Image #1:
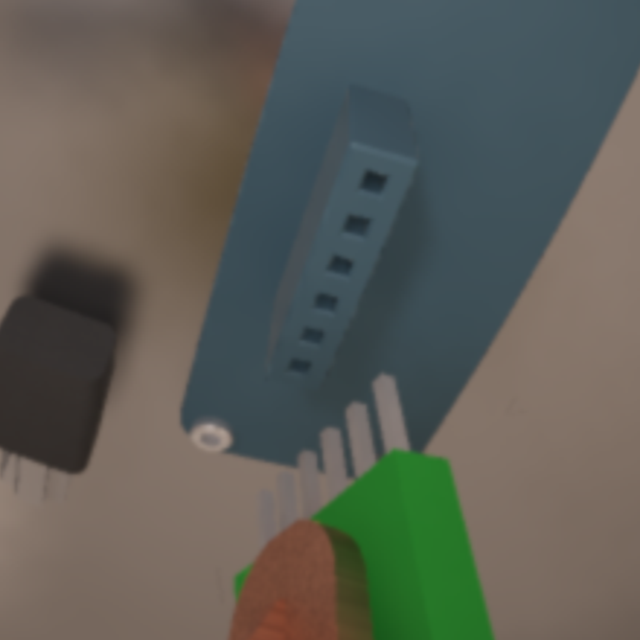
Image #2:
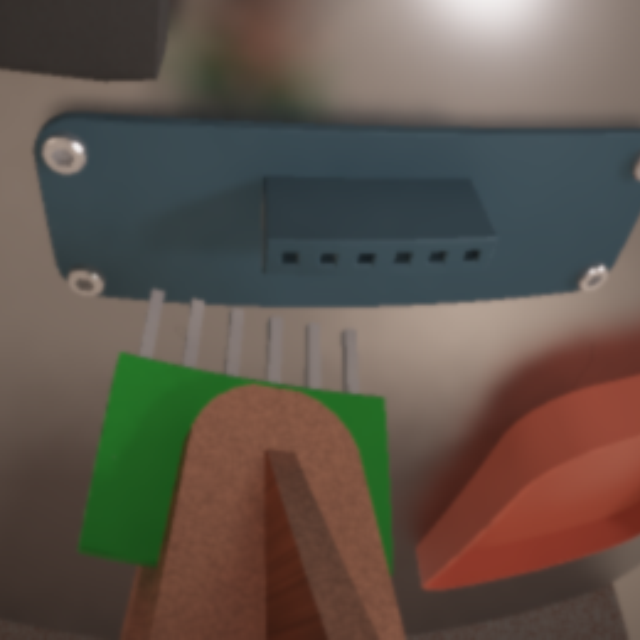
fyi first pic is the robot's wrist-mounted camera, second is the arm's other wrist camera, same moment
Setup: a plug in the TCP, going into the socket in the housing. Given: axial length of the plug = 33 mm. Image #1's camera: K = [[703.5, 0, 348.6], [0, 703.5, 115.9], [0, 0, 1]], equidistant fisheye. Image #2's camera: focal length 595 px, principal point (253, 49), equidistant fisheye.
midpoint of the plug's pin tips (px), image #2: (256, 315)
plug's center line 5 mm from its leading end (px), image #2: (253, 349)
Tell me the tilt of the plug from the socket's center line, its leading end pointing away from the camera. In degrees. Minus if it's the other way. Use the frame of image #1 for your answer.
-5
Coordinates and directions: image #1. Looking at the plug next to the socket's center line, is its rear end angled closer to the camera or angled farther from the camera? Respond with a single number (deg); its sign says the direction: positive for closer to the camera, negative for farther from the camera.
-5
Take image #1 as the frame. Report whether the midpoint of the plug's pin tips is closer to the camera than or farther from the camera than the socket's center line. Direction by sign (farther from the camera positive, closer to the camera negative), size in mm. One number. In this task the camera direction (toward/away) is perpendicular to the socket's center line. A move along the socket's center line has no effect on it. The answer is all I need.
17.3
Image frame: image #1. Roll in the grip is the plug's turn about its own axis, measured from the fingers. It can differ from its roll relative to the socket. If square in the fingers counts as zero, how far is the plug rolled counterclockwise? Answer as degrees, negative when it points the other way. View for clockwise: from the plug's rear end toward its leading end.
2
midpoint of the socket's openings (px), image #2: (384, 259)
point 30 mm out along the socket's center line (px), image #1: (326, 550)
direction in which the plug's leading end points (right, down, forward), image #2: [0.06, -0.56, 0.83]
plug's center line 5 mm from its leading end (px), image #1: (322, 482)
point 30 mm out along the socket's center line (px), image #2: (428, 461)
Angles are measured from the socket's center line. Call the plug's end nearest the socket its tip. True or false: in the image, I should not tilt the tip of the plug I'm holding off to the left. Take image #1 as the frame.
True
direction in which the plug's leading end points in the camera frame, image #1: [-0.12, -0.52, 0.85]
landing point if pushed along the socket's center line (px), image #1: (320, 398)
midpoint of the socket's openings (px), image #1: (333, 286)
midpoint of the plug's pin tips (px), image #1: (318, 443)
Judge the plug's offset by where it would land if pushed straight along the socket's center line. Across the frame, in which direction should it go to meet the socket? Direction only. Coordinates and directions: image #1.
right
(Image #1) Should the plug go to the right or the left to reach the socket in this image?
The right
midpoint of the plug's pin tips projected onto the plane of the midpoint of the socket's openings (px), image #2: (255, 276)
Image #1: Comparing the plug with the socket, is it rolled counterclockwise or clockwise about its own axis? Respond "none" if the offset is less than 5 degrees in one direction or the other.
clockwise
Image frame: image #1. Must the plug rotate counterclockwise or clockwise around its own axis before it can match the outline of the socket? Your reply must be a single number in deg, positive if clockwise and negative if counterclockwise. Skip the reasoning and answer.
-14
